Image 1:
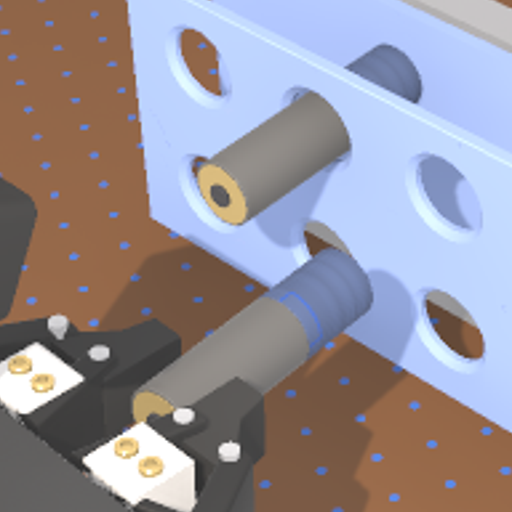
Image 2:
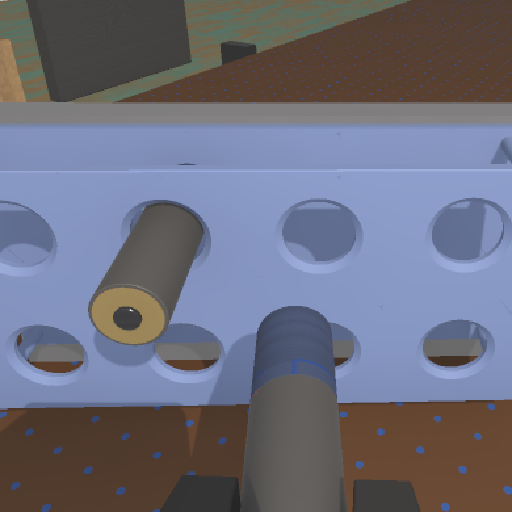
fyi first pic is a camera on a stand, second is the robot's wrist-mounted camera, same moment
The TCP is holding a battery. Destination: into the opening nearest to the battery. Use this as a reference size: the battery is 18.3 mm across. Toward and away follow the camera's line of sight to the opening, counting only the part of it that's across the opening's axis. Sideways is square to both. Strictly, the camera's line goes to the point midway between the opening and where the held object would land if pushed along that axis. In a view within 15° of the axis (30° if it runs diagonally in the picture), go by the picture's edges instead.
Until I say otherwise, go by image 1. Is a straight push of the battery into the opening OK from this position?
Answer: No. Tilt the battery's rear end 5° away from the camera, pivoting on its tip. Shift the battery 1.7 mm up in the image and 10.4 mm towards the camera. Then slide it straight in.
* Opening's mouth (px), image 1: (443, 198)
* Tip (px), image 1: (344, 281)
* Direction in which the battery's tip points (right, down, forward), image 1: [0.65, -0.37, 0.66]
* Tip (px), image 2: (294, 335)
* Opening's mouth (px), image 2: (319, 237)
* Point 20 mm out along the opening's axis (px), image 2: (316, 279)
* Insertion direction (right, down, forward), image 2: [-0.03, -0.47, 0.88]
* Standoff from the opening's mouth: 30.6 mm
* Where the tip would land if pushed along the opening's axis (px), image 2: (301, 264)
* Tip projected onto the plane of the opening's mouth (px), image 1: (428, 218)
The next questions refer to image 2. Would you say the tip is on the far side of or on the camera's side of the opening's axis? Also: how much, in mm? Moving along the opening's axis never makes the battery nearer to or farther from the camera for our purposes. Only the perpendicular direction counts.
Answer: 9.6 mm to the far side
